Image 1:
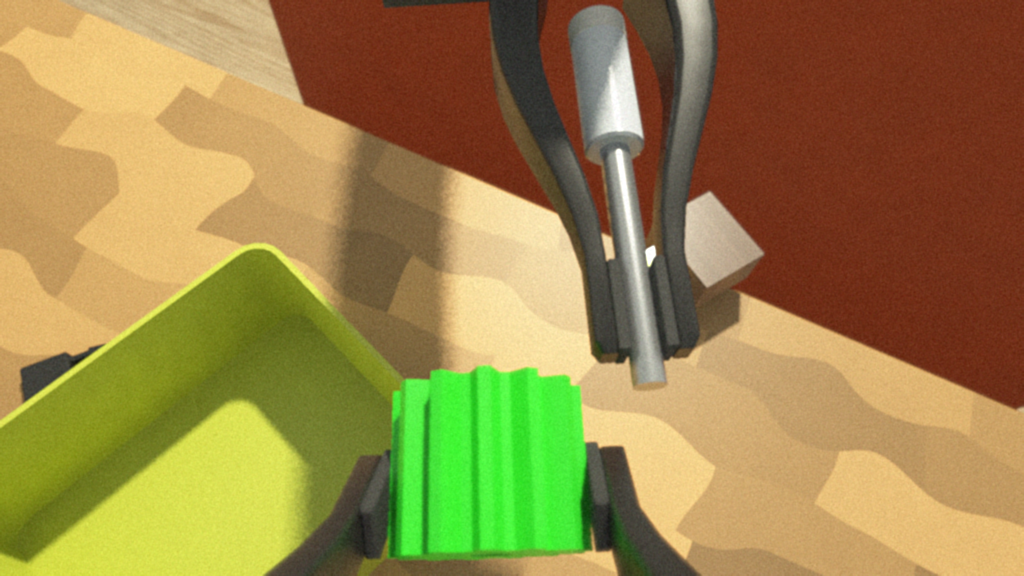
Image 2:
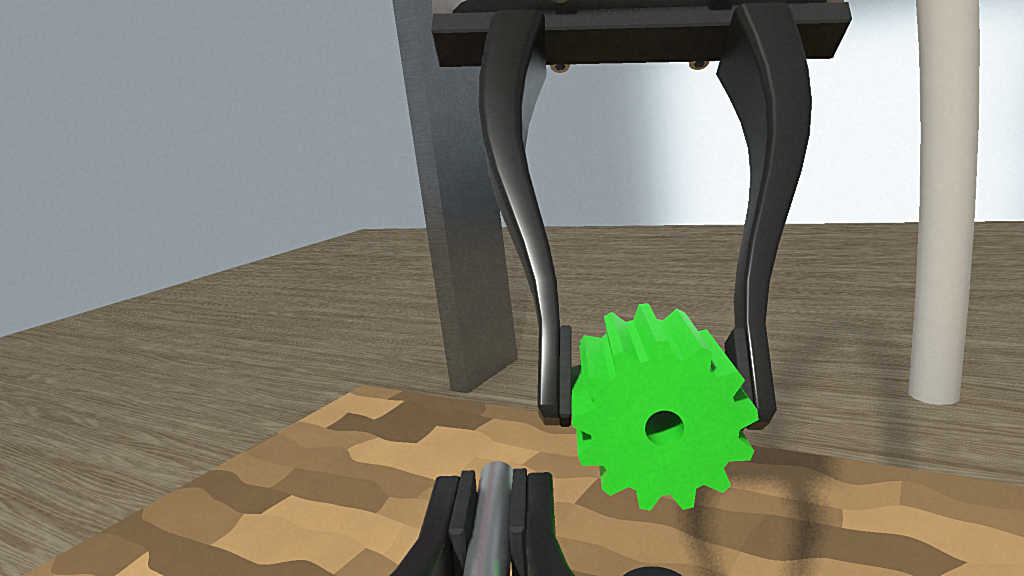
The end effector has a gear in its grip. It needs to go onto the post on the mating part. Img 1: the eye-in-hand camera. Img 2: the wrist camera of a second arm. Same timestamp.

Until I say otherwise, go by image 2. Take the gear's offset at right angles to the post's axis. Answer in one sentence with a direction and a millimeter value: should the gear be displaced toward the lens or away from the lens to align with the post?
It should be displaced 4.6 mm away from the lens.

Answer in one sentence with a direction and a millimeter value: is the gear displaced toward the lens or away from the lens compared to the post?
It is displaced 4.6 mm toward the lens.

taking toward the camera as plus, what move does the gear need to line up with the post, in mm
-4.6 mm

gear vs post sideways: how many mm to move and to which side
27.6 mm, left

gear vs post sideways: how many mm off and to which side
27.6 mm, right

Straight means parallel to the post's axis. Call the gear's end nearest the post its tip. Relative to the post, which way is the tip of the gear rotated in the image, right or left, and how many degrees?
Left, 2 degrees
